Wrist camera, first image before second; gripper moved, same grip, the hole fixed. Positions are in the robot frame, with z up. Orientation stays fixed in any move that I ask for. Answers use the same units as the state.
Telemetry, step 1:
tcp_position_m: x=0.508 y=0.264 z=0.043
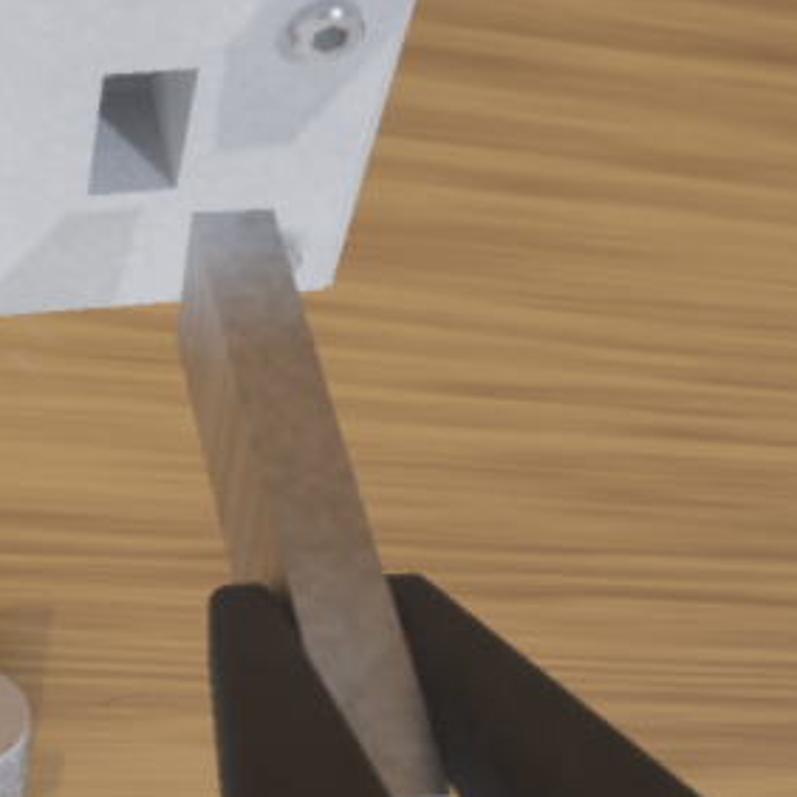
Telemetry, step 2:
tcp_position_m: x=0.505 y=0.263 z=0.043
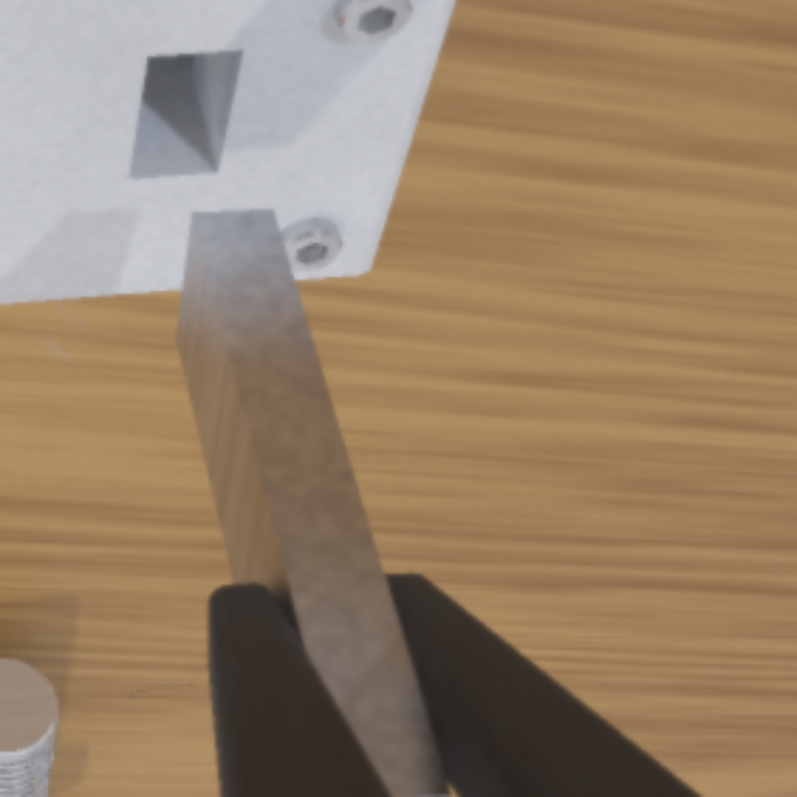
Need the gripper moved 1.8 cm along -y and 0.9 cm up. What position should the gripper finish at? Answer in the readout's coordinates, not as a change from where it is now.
x=0.505 y=0.245 z=0.052
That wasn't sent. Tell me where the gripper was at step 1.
x=0.508 y=0.264 z=0.043
